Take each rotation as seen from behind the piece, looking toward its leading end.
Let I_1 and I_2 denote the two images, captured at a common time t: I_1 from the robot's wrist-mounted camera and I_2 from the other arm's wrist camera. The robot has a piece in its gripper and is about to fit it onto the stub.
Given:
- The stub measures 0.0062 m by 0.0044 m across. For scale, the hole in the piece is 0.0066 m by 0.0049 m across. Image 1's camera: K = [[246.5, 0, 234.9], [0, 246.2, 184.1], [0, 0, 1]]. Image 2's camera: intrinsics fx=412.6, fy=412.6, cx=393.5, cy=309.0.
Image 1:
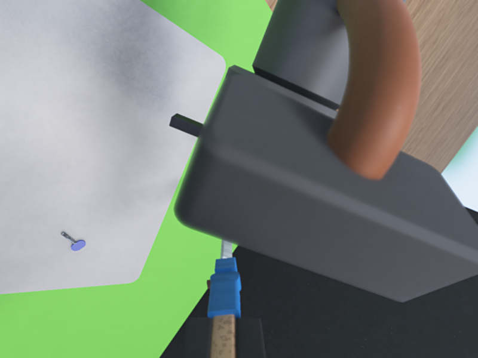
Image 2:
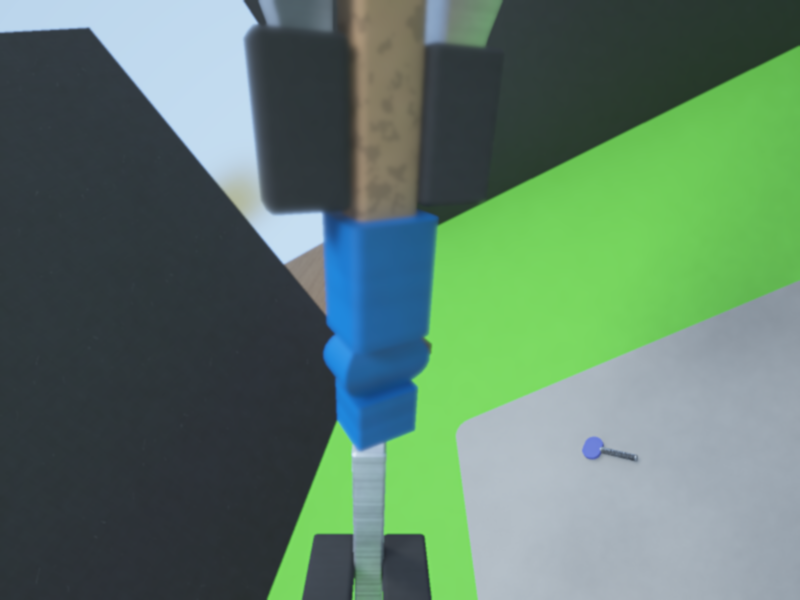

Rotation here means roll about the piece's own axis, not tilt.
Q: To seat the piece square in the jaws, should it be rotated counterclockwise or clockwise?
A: clockwise
